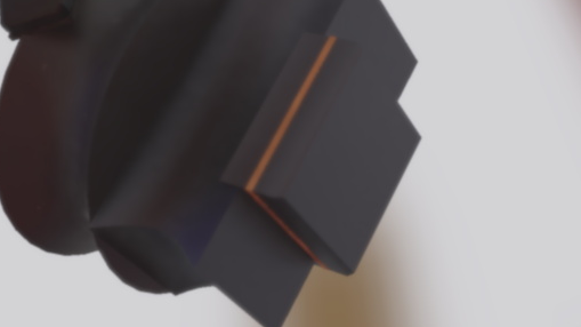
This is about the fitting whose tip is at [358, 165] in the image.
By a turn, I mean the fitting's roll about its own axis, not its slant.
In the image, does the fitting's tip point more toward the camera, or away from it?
toward
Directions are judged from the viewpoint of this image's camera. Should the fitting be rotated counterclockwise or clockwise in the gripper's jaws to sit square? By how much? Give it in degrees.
4 deg clockwise
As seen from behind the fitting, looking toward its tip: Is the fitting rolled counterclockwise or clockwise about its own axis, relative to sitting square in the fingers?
clockwise
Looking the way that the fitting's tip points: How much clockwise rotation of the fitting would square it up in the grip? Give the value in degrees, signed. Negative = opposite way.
-4
